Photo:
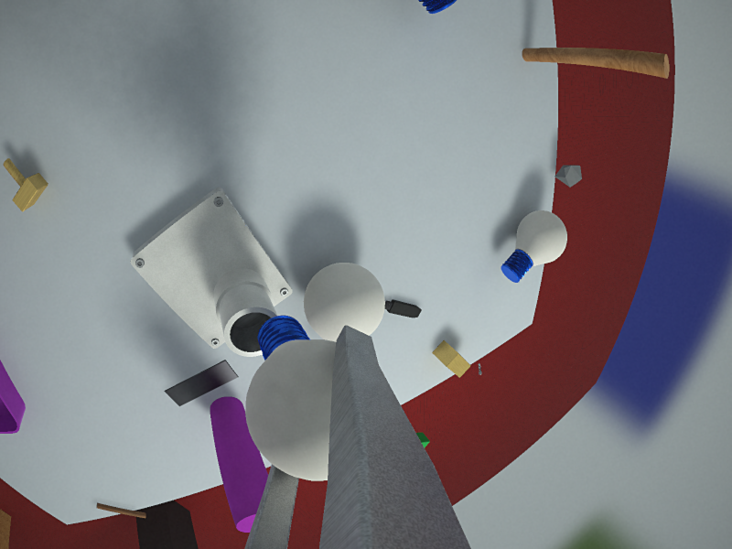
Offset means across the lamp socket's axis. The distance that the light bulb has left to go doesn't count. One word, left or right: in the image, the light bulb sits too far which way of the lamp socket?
right
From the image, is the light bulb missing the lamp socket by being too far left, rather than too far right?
No
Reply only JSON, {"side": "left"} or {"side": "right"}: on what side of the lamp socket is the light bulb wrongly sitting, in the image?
{"side": "right"}
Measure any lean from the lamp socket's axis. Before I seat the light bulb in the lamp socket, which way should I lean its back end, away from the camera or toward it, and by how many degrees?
Away from the camera, by 4 degrees.
